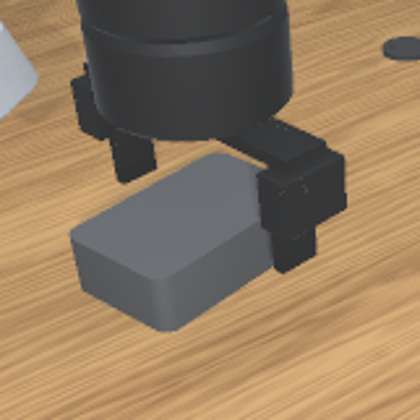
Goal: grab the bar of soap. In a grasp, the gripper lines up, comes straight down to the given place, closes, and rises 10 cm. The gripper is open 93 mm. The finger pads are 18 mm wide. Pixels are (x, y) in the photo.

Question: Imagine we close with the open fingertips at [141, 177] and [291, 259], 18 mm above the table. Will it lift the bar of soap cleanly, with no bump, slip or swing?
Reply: Yes
